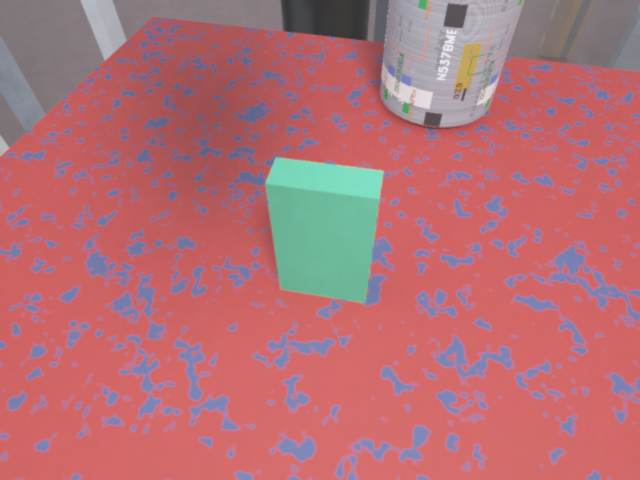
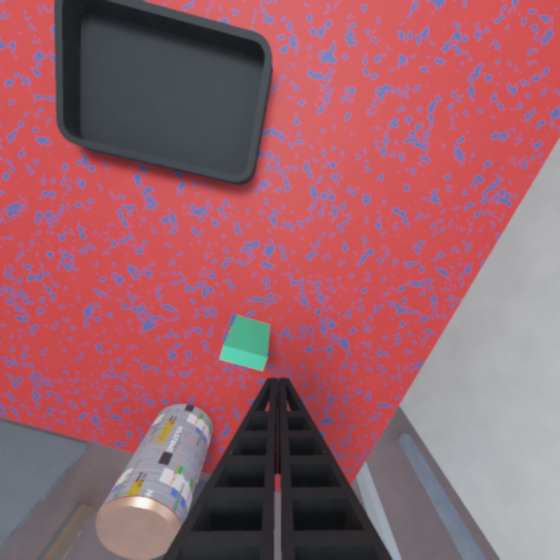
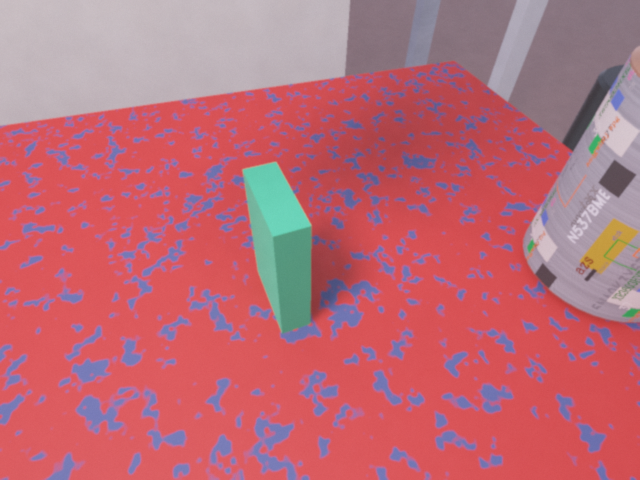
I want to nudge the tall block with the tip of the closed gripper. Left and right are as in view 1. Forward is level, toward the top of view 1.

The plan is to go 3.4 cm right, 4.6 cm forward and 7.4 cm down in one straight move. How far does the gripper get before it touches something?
All the way
